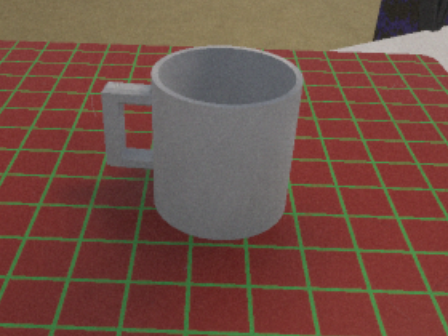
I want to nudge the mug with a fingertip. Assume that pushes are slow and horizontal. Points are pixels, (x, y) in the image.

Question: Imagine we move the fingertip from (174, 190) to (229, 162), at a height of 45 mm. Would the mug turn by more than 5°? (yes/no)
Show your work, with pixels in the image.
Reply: In the image, it goes mostly right.
The center of mass is at (212, 148). Projected to the push's height, it's at (212, 132).
The push's line passes below the center of mass.
Pushing right, below the center of mass, turns it counterclockwise.
Answer: yes
